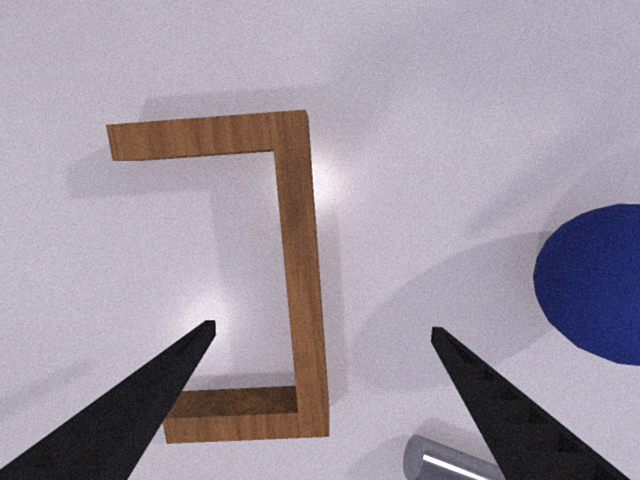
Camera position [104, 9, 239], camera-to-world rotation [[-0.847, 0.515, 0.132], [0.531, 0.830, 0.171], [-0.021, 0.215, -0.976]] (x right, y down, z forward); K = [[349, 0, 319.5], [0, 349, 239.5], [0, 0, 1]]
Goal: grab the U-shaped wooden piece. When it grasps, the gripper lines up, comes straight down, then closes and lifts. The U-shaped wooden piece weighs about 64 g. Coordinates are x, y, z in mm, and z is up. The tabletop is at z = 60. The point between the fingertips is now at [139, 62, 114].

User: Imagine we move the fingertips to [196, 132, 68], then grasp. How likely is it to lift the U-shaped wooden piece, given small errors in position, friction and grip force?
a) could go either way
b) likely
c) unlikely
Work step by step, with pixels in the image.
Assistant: Open fingertips: [232, 435] and [378, 440]
Their height above the table: 8 mm
Way in: clear.
Between the pads: nothing. They close 6 mm to the side of it.
Answer: c

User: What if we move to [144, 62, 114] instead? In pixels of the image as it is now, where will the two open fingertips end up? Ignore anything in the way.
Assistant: [205, 333] and [420, 340]
